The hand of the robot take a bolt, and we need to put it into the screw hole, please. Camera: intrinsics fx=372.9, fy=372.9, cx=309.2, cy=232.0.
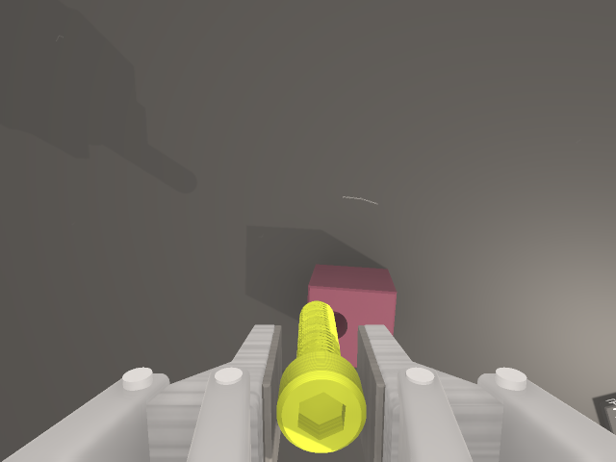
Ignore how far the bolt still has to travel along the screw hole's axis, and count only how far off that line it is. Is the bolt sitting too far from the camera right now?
No
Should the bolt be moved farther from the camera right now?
Yes
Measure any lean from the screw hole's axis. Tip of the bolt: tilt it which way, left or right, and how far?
6° to the right
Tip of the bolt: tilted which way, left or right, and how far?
6° to the left
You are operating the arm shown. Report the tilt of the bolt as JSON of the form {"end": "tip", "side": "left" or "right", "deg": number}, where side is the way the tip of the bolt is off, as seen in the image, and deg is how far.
{"end": "tip", "side": "left", "deg": 6}
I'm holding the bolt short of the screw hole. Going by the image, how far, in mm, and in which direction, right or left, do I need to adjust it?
6.6 mm, right
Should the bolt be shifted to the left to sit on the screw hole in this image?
No
